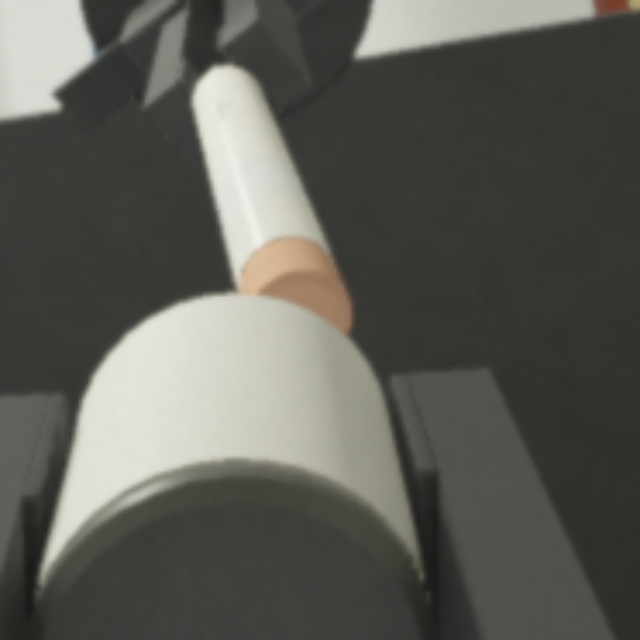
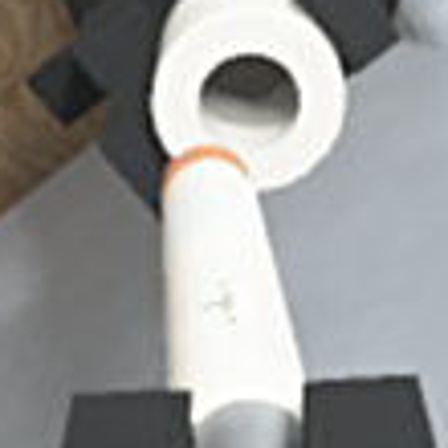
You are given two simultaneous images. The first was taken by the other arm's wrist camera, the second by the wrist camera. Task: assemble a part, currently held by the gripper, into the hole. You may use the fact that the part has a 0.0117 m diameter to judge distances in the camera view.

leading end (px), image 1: [301, 323]
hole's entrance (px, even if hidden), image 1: [234, 441]
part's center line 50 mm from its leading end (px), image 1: [249, 164]
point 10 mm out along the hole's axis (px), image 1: [235, 387]
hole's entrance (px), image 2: [249, 102]
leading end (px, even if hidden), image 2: [206, 185]
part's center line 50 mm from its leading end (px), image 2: [225, 315]
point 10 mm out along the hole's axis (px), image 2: [250, 124]
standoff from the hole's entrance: 2.3 cm
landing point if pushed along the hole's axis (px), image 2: [208, 130]
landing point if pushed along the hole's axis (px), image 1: [313, 432]
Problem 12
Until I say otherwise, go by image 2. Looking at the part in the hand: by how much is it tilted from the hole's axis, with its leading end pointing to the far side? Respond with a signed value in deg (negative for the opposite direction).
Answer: 6
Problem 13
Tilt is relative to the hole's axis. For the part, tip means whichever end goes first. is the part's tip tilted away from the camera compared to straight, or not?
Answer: yes
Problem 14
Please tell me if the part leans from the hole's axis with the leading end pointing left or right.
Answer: left
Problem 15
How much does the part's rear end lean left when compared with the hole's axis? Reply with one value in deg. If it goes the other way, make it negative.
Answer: -3
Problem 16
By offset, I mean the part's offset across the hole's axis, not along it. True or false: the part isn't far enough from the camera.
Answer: False
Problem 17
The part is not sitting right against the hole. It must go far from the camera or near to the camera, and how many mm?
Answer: Near to the camera, by 4 mm.
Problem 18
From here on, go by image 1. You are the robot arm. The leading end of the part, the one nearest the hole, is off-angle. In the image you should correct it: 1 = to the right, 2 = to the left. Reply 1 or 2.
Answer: 2
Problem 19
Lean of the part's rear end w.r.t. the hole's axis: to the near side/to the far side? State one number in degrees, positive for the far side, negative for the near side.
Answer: -3
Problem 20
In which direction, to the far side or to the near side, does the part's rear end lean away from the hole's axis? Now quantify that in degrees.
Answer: near side, 3°
